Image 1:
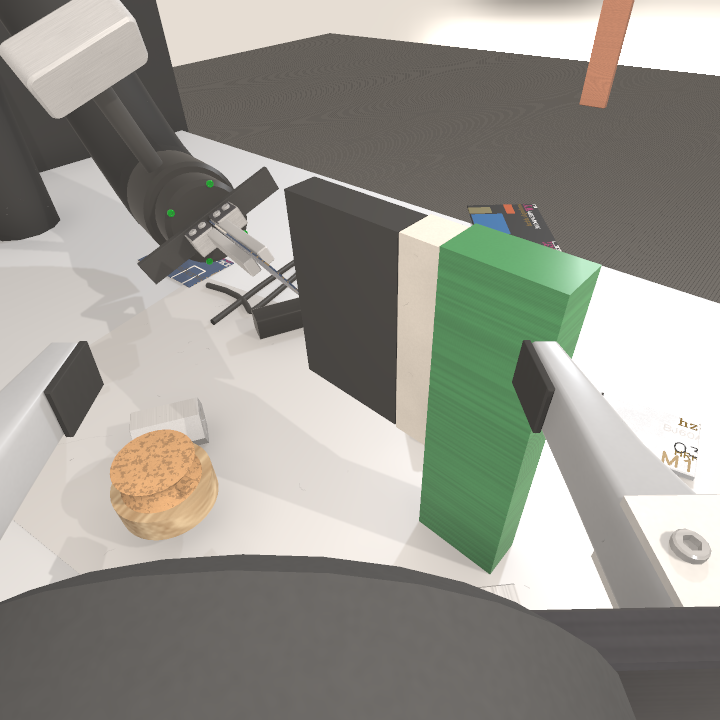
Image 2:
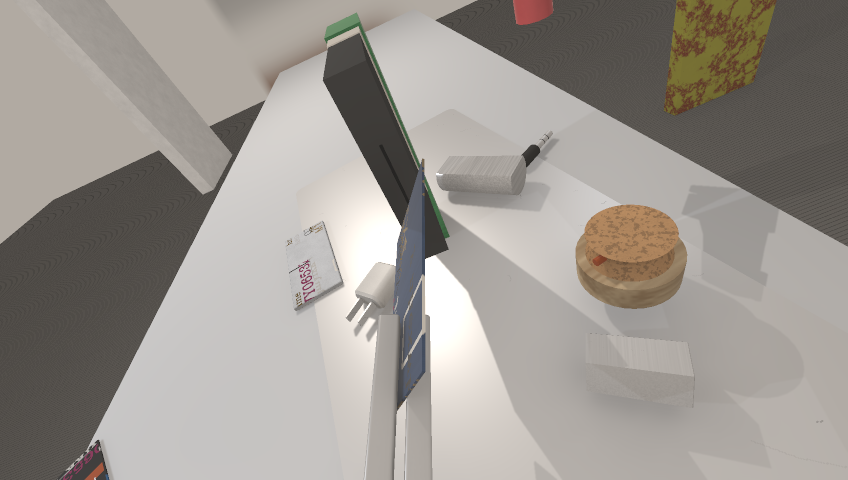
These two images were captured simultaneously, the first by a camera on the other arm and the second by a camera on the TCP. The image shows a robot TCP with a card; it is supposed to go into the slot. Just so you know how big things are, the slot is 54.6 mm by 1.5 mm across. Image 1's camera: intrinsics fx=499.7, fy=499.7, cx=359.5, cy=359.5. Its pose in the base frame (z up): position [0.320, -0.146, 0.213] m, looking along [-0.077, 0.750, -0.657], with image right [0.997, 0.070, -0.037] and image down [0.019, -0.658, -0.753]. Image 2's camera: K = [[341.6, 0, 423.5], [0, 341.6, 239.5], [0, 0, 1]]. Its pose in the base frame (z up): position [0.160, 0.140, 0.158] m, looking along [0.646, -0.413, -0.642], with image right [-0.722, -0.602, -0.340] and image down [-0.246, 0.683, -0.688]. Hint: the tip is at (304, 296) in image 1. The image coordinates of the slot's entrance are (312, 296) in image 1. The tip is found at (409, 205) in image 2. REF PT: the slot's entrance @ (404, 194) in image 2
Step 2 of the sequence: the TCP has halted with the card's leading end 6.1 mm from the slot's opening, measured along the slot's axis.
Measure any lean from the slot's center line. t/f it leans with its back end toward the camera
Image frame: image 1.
false
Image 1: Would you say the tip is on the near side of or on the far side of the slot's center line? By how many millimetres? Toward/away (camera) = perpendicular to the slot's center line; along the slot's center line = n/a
1.5 mm to the far side
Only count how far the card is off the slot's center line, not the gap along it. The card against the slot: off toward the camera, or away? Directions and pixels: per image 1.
away
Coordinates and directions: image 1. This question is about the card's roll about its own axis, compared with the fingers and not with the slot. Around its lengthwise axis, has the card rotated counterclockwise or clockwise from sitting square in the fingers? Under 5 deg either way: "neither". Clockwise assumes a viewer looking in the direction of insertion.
Clockwise
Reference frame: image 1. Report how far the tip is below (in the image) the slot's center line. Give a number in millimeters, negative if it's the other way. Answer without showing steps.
1.9
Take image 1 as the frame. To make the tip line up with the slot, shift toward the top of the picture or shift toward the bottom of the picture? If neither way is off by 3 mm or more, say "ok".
ok
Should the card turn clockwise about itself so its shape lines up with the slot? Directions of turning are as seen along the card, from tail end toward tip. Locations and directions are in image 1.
No
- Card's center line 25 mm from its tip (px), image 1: (283, 280)
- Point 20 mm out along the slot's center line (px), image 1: (287, 282)
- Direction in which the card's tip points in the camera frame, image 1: [0.55, 0.45, -0.71]
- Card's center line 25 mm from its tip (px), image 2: (407, 246)
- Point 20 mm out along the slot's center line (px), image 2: (411, 218)
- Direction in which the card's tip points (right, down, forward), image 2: [0.00, -0.76, 0.65]
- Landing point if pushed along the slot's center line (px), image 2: (407, 198)
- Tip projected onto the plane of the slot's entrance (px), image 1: (312, 300)
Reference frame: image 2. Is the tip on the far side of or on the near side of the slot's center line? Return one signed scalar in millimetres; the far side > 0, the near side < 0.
2.3
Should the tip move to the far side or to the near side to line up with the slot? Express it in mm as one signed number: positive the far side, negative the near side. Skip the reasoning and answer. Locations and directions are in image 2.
-2.3
